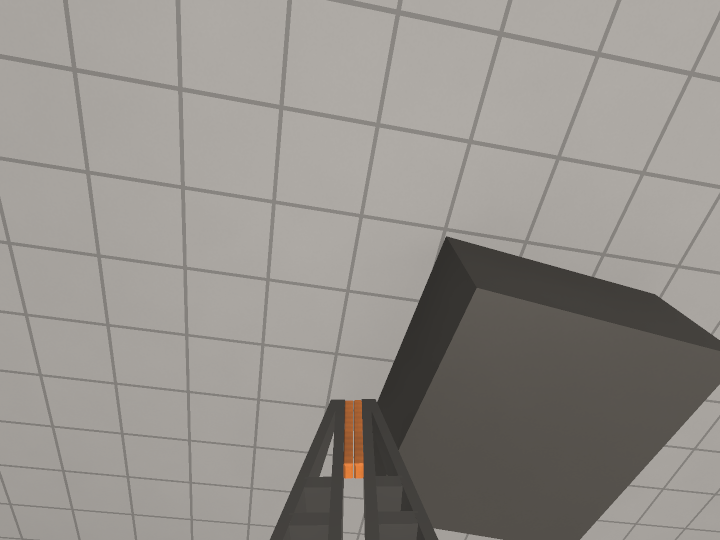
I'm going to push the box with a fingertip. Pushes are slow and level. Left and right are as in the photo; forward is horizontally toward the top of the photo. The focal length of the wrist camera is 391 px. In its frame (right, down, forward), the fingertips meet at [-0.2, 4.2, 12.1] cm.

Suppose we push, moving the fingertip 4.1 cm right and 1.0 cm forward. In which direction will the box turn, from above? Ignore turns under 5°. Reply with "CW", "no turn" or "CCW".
CW
